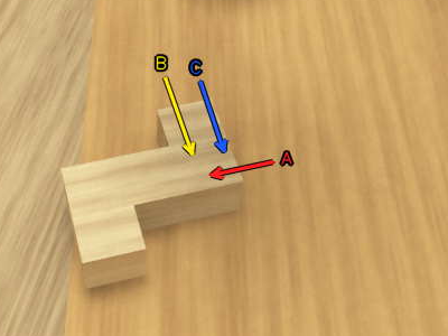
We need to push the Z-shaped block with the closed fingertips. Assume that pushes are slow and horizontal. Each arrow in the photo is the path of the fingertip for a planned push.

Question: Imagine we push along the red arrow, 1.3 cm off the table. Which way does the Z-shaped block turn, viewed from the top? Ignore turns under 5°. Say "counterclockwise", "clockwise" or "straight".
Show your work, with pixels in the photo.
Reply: The push goes from [272, 162] to [212, 174].
In the photo, it goes mostly left.
The center of mass is at [151, 189].
The push's line passes through the center of mass.
Pushing left, through the center of mass, slides it with almost no turn.
Answer: straight
